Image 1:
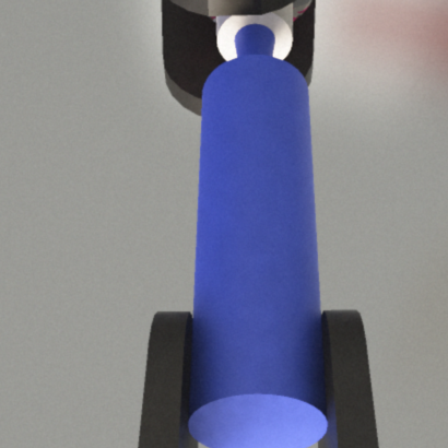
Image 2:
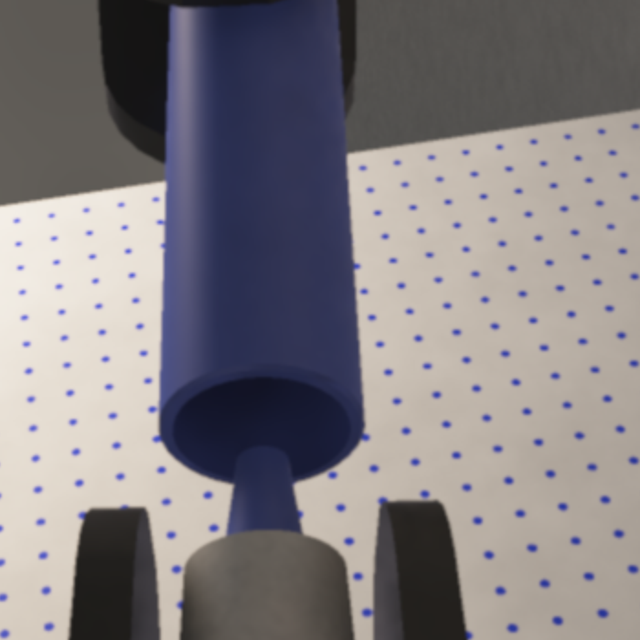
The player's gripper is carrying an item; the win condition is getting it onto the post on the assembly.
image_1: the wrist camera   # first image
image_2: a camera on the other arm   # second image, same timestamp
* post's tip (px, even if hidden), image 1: (255, 83)
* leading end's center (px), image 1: (255, 95)
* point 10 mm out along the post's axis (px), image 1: (255, 135)
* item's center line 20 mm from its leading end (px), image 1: (256, 208)
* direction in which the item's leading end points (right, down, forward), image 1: [0.01, -0.83, 0.56]
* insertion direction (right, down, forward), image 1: [0.01, -0.83, 0.55]
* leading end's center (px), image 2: (261, 431)
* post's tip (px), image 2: (262, 461)
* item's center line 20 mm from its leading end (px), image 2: (257, 221)
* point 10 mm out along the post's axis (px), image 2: (259, 347)
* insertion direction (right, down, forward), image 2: [0.01, 0.83, -0.55]
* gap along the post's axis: 2.5 mm
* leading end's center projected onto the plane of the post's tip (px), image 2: (262, 460)
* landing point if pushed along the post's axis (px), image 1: (255, 83)

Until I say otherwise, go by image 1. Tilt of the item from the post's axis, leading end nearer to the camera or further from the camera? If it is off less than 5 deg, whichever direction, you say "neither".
neither

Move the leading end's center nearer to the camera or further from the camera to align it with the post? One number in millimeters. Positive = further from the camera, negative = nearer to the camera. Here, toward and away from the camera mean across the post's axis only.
0.0

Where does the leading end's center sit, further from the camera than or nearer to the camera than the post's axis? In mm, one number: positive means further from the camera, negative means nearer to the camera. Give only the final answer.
0.0
